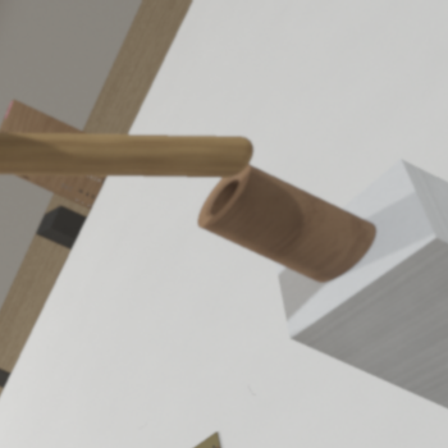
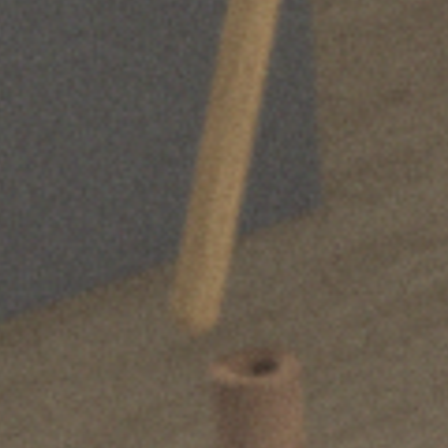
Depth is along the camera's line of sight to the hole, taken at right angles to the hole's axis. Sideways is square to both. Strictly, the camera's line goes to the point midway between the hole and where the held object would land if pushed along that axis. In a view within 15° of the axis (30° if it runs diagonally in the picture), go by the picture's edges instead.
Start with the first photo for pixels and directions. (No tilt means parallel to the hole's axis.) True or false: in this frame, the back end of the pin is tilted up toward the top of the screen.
False

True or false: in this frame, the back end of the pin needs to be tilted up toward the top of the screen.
True

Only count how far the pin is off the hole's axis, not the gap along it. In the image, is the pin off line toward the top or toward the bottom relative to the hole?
Toward the top

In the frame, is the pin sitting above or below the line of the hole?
Above

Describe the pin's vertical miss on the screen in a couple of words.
Too far up

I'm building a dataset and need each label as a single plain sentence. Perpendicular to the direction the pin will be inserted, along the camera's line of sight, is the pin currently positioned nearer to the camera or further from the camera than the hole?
It is positioned nearer to the camera.
